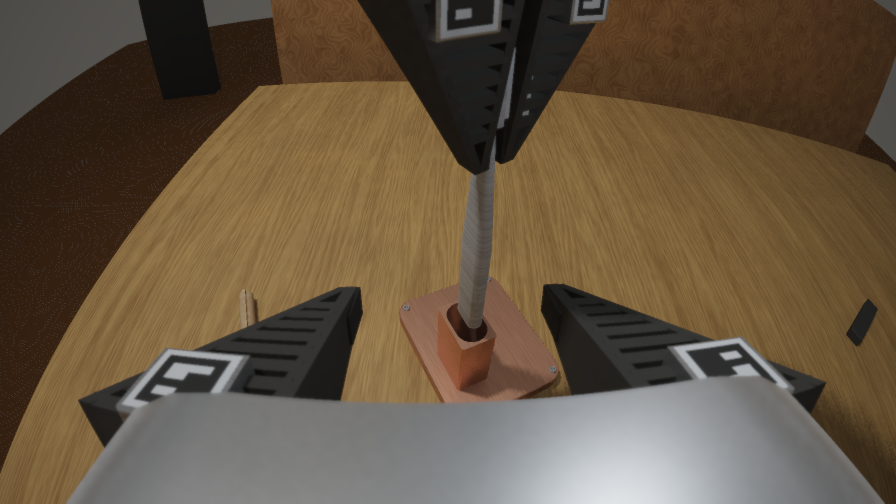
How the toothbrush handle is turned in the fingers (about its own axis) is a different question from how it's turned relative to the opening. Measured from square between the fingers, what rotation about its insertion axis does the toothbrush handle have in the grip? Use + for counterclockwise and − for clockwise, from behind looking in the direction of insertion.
-11°
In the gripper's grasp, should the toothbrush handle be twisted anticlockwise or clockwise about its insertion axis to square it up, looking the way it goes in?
Anticlockwise
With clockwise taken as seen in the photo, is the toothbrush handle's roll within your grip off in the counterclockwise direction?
No
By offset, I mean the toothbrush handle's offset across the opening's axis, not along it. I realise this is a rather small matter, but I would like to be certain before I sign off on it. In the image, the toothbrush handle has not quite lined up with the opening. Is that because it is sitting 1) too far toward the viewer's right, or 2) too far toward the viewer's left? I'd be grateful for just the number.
1
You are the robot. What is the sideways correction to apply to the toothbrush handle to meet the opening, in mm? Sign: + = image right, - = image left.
-0.8 mm
